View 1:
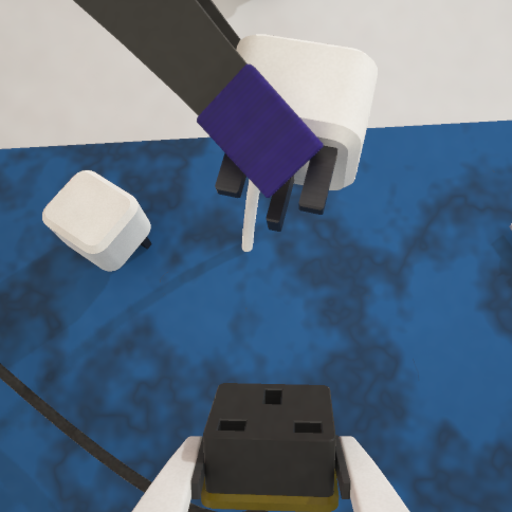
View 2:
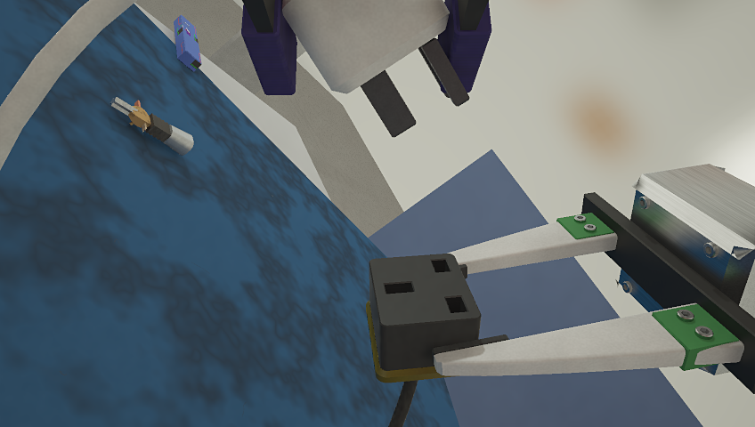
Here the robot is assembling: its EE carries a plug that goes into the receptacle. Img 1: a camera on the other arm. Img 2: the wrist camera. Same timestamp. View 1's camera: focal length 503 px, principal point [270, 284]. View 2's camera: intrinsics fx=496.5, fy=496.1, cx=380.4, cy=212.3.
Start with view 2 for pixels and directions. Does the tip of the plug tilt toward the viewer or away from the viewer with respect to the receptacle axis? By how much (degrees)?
7 deg toward

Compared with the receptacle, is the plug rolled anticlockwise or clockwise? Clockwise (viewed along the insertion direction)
Clockwise

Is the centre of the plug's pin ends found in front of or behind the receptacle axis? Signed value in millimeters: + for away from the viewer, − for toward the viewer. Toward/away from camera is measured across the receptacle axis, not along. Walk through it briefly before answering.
View 2: tip at [427, 116], receptacle at [420, 285]
View 1: tip at [271, 216], receptacle at [271, 408]
Let g be the gap along the axis, d the offset away from view 2's camera, and s the offset to the right in view 2
s ≈ 0.0 mm
In view 2 it looks 47.5 mm out along the axis: 0.8 g + 0.6 d = 47.5
In view 1 it looks 0.1 mm across the axis (right is positive): 0.96 d - 0.27 s = 0.1
Solving: g = 59.3 mm, d = 0.1 mm
=> 0.1
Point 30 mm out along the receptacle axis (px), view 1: [271, 316]
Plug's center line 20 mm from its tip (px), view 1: [288, 151]
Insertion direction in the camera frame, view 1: [0.00, 0.96, 0.29]
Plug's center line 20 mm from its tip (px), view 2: [390, 53]
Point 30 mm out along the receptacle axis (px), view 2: [424, 207]
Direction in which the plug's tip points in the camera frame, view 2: [0.53, 0.81, 0.26]
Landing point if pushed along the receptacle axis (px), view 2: [420, 285]
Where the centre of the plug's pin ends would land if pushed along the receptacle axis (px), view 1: [272, 408]
